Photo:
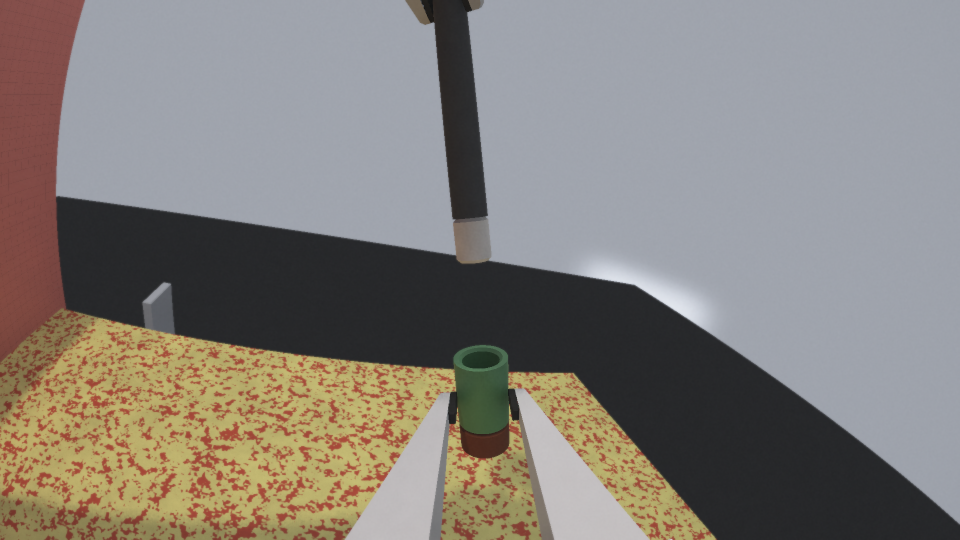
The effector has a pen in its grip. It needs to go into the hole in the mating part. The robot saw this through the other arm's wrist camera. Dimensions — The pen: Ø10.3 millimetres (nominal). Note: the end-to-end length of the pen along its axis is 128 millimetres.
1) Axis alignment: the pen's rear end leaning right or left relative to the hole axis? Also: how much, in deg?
Left, 3°
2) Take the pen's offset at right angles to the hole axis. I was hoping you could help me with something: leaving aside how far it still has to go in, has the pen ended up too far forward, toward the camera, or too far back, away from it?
back
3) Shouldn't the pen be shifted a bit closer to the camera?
Yes
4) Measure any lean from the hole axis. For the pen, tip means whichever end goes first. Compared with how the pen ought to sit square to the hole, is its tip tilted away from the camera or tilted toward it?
Toward it
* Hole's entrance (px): x=480, y=357
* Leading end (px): x=474, y=261
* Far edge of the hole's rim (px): x=480, y=348
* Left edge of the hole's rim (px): x=461, y=358
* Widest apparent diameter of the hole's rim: 38 px
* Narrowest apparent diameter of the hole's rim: 18 px
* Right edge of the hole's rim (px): x=499, y=356
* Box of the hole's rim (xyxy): [461, 348, 499, 367]
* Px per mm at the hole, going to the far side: 1.5
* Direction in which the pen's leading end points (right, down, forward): [0.10, 0.98, 0.18]
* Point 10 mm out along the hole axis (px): x=479, y=328
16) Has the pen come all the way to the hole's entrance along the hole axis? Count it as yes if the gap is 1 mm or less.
No
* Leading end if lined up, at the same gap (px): x=475, y=263
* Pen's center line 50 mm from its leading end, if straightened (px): x=465, y=87
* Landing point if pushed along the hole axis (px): x=479, y=353
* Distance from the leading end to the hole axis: 2.9 mm
